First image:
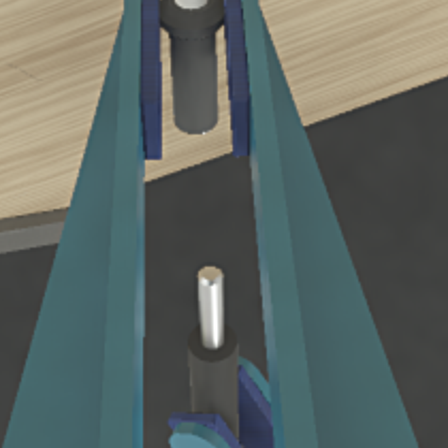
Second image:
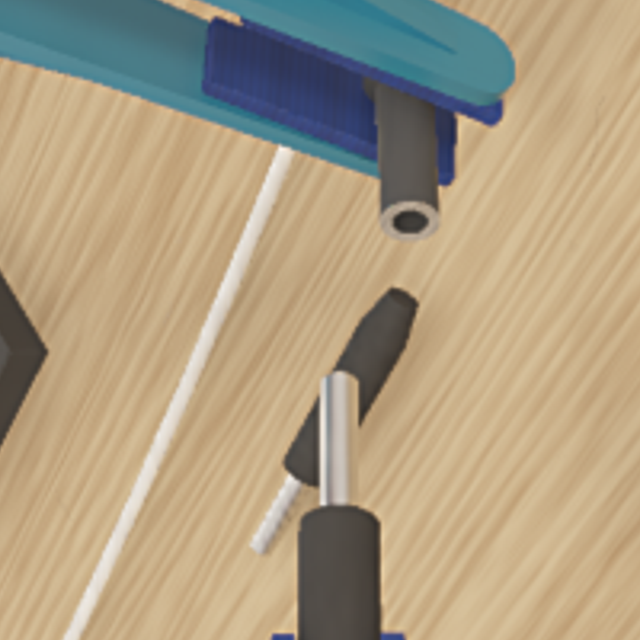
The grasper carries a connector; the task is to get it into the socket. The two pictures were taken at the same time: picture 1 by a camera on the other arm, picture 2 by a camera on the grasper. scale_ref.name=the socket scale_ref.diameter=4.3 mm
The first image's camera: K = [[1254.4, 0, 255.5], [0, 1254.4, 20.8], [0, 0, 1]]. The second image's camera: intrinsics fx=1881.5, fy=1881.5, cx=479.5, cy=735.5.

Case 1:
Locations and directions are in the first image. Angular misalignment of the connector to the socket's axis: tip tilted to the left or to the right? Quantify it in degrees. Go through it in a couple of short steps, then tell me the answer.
Tip at [210, 273]
30 mm back along its center line: [214, 382]
If it were straight, that would be at [213, 379]
The difference has a component of 0.5 px to the right
At about 5.68 px/mm, that's 0.5 / 5.68 = 0.1 mm
Its tail end leans asin(0.1 / 30) = 0° that way
=> 0°
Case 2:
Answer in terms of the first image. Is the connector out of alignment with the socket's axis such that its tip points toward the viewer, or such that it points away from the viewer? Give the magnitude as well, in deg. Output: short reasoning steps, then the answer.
Tip at [210, 273]
30 mm back along its center line: [214, 382]
If it were straight, that would be at [213, 379]
The difference has a component of 3.0 px toward the viewer
At about 4.94 px/mm, that's 3.0 / 4.94 = 0.6 mm
Its tail end leans asin(0.6 / 30) = 1° that way, so its tip points away from the viewer
=> Away, 1°
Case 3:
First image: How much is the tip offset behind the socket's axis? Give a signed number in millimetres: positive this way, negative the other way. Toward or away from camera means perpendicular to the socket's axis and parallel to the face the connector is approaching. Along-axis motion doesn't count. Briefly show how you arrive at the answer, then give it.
The first image: tip at [210, 273], socket at [196, 118]
The second image: tip at [339, 379], socket at [410, 221]
Let g be the gap along the axis, d the offset away from the first image's camera, and s the offset to the right in the first image
s ≈ 1.4 mm
In the first image it looks 25.0 mm out along the axis: 0.7 g - 0.71 d = 25.0
In the second image it looks 15.9 mm out along the axis: 0.78 g + 0.3 d - 0.56 s = 15.9
Solving: g = 25.3 mm, d = -10.2 mm
=> -10.2
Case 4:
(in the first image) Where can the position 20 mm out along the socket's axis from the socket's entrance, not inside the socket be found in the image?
[199, 204]
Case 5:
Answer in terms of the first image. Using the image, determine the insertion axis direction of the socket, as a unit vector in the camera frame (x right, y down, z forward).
[0.00, -0.76, -0.66]
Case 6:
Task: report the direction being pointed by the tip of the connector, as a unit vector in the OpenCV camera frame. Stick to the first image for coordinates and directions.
[0.00, -0.77, -0.64]
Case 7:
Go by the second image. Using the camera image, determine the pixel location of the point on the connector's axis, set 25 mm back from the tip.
[339, 585]
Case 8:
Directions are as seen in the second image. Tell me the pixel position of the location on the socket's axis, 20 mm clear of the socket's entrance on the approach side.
[416, 367]
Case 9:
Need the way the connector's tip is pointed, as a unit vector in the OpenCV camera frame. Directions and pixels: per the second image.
[-0.03, -0.91, 0.41]
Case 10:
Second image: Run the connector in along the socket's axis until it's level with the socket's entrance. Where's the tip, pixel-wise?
[335, 189]
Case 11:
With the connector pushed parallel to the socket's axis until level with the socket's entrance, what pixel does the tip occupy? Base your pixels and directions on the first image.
[206, 166]
